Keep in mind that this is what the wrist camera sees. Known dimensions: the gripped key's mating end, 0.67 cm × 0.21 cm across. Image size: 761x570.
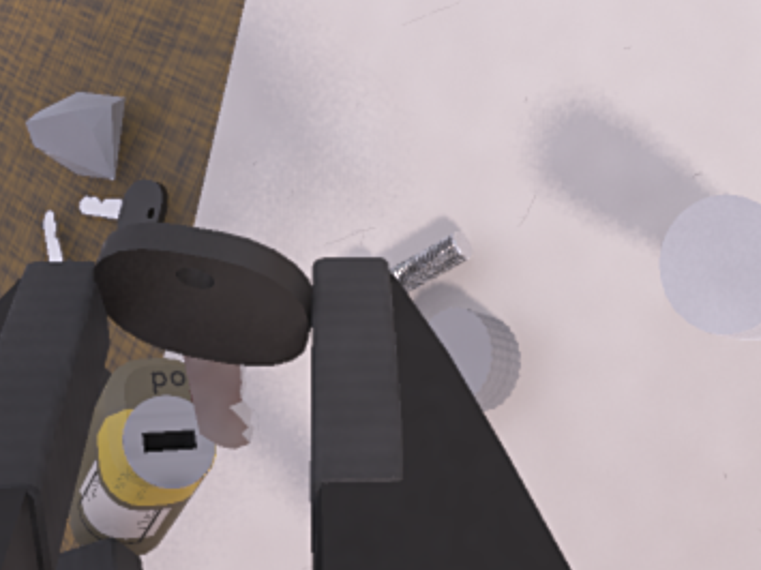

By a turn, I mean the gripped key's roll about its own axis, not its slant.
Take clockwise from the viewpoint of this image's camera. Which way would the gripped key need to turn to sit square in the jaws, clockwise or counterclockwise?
Counterclockwise

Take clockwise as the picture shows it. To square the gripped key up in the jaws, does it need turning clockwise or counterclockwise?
Counterclockwise

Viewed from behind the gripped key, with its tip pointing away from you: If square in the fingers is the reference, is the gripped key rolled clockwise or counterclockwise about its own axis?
Clockwise

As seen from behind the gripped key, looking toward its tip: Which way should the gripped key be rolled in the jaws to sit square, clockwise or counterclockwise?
Counterclockwise
